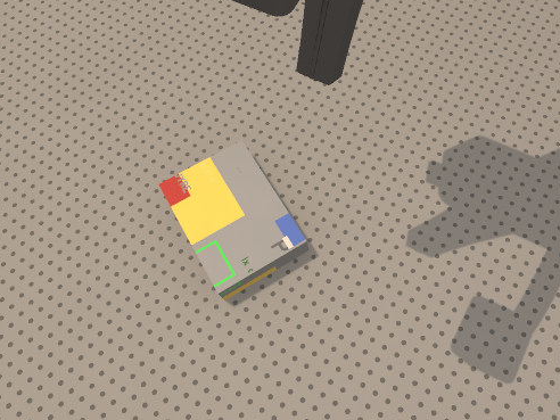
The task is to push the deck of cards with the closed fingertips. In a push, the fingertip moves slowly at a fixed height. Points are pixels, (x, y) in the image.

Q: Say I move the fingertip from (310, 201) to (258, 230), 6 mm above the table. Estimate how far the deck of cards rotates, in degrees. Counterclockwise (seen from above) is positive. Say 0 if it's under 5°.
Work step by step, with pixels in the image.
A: In the image, it goes mostly left.
The center of mass is at (233, 217).
The push's line passes below the center of mass.
Pushing left, below the center of mass, turns it clockwise.
Answer: -17
